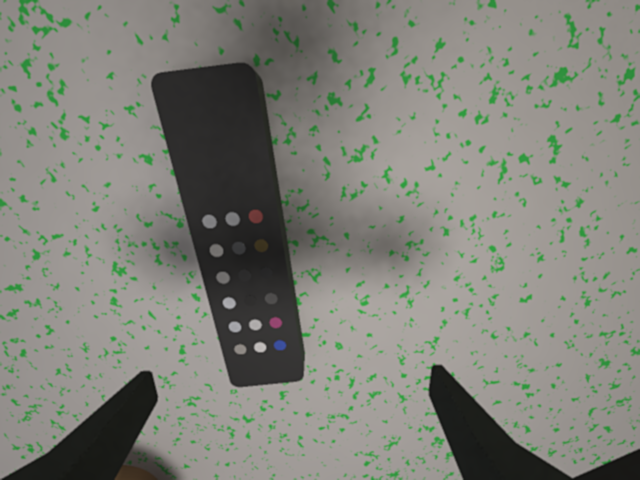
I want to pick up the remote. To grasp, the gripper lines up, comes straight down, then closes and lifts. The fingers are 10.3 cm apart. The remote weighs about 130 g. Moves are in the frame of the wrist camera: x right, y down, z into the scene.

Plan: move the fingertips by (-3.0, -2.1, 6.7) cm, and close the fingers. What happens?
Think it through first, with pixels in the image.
Open fingertips: (167, 295) and (338, 292)
Their height above the table: 0.8 cm
Way in: clear.
The fingers overlap it by 1.1 cm from their tips.
Width at the pads: 4.8 cm
Once gripped, the pads press on it about 5° from head-on.
Weight: about 130 g
Center of mass: (244, 248), 2.9 cm horizontally from the middle of where it's gripped
The pads can hold that.
Answer: It's held firmly, and lifts cleanly.

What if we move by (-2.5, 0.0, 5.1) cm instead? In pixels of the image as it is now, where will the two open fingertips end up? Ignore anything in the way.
(162, 339) and (350, 335)

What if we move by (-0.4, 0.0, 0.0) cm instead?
(143, 384) and (418, 378)

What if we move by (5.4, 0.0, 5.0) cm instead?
(306, 339) and (495, 335)
